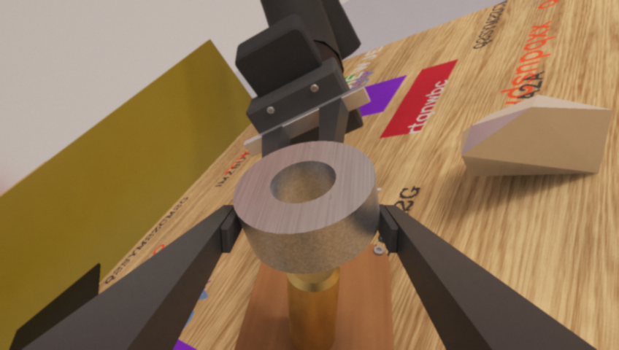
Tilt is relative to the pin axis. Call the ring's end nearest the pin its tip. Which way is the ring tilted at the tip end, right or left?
Right

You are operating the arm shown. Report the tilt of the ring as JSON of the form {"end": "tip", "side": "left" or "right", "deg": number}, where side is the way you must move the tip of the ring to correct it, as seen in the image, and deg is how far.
{"end": "tip", "side": "left", "deg": 11}
